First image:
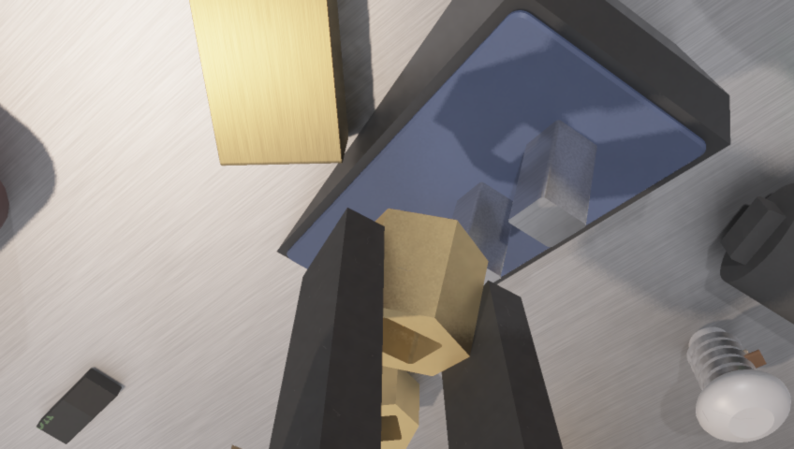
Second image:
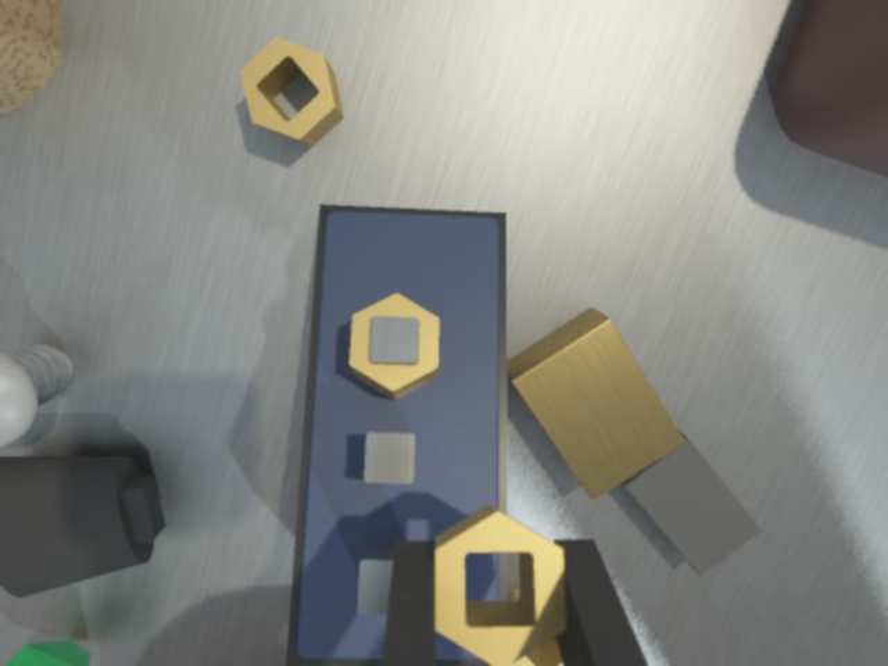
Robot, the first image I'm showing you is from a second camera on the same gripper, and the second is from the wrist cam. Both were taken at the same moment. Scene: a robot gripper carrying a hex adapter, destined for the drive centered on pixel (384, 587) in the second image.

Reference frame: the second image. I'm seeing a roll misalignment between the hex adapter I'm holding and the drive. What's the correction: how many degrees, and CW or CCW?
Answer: 2° CW

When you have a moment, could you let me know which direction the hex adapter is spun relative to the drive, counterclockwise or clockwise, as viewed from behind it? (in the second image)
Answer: Counterclockwise

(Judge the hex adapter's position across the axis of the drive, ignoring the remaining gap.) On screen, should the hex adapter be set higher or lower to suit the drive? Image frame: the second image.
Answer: lower

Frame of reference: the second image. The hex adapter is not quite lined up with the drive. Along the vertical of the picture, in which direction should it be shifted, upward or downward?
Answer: Downward

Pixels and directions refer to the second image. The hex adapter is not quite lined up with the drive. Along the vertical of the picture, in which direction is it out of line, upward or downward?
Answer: Upward

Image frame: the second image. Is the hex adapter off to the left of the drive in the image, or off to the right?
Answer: It's off to the right.

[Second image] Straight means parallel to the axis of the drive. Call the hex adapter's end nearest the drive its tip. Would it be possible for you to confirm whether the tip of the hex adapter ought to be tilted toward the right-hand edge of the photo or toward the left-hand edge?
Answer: It ought to be tilted toward the left-hand edge.

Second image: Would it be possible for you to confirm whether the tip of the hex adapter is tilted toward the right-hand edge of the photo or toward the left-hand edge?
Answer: It is tilted toward the right-hand edge.

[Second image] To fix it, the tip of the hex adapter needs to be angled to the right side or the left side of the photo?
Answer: It needs to be angled to the left side.
